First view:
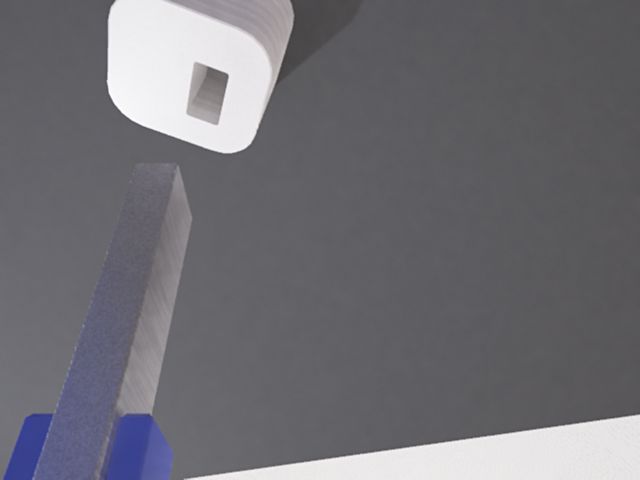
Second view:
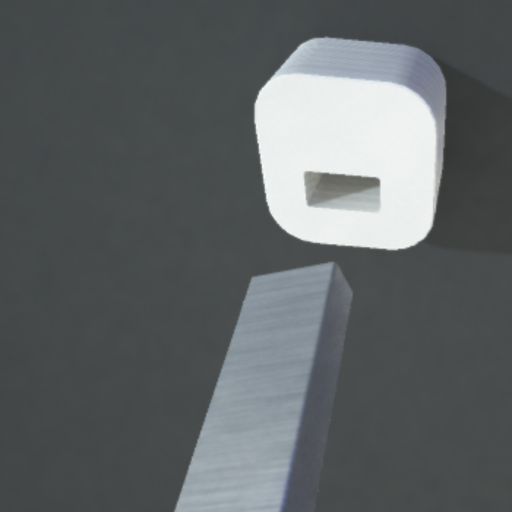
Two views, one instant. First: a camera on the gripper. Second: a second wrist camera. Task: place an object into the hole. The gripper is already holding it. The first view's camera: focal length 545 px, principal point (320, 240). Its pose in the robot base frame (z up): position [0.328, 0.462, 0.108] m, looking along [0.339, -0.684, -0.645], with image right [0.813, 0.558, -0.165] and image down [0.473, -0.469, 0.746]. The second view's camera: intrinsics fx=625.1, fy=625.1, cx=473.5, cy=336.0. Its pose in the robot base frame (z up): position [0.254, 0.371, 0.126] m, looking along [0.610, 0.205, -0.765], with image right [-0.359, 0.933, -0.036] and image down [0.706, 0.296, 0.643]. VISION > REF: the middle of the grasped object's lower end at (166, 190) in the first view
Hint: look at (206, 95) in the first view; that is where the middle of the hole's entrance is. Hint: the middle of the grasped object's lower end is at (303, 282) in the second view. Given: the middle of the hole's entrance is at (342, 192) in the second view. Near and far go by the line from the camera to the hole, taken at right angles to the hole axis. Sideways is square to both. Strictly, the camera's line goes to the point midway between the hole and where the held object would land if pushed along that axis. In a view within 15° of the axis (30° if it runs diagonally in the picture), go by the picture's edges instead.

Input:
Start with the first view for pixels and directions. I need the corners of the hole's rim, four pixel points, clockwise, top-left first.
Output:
(193, 60), (229, 73), (218, 126), (185, 114)
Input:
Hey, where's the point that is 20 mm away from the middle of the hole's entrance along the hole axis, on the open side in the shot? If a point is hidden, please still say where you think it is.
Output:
(182, 141)
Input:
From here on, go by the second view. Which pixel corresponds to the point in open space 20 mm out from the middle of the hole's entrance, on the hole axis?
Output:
(325, 234)
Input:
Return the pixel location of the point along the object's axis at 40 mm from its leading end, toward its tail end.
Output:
(260, 455)
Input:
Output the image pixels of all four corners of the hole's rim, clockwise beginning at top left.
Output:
(303, 170), (380, 177), (380, 213), (306, 206)
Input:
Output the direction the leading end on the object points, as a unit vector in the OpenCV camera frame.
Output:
[0.00, -0.76, 0.65]
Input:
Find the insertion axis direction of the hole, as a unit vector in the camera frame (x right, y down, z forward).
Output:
[0.04, -0.64, 0.76]
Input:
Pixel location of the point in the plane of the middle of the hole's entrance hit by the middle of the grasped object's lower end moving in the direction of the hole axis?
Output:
(339, 198)
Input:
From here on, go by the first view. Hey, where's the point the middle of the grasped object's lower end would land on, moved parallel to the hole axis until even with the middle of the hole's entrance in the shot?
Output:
(211, 99)
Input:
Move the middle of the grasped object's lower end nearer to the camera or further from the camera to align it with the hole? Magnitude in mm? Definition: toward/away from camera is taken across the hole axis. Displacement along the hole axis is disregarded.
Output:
Nearer, 0.6 mm
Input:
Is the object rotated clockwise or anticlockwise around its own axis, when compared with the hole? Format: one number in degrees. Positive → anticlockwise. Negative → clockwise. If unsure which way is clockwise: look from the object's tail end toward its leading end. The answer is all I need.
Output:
+18
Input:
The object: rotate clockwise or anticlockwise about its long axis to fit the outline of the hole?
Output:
Clockwise
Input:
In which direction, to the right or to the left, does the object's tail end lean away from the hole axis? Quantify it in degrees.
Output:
Right, 8°
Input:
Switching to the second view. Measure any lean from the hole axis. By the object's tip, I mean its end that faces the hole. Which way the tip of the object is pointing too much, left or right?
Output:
It points too much to the left.
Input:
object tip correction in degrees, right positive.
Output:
6
